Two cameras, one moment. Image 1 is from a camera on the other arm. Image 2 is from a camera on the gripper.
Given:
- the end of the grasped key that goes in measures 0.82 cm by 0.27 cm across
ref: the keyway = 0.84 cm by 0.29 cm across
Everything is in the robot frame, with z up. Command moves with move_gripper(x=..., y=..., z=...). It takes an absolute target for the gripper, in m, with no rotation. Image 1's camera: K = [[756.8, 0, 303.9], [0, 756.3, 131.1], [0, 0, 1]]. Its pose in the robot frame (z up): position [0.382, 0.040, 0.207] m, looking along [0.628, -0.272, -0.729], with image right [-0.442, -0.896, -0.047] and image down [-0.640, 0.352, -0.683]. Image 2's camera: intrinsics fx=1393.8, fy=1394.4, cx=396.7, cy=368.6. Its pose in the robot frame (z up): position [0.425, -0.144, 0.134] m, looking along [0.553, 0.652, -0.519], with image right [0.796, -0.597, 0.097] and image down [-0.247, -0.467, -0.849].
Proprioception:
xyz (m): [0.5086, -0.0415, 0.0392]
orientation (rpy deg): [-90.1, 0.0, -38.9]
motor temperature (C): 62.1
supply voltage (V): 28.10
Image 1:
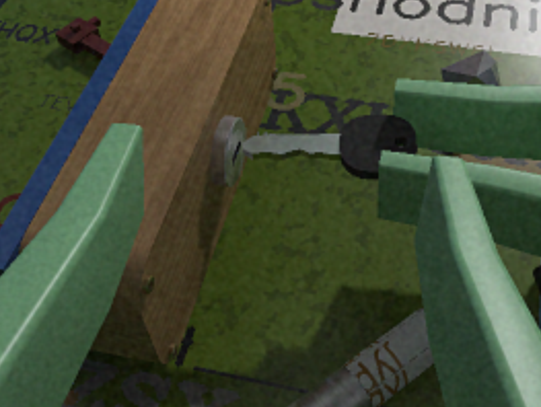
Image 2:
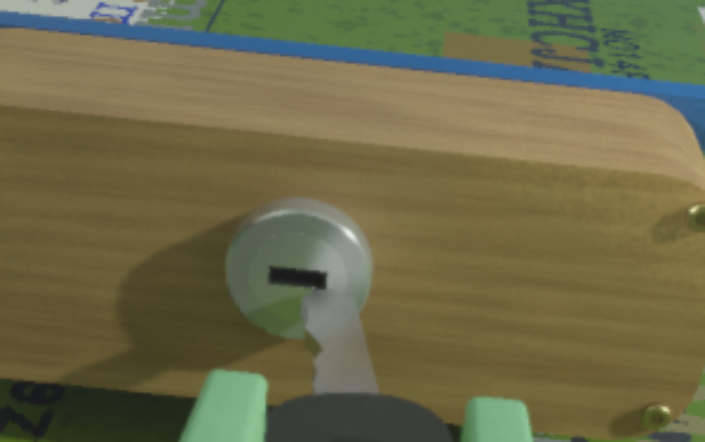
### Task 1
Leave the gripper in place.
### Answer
move_gripper(x=0.5086, y=-0.0415, z=0.0392)
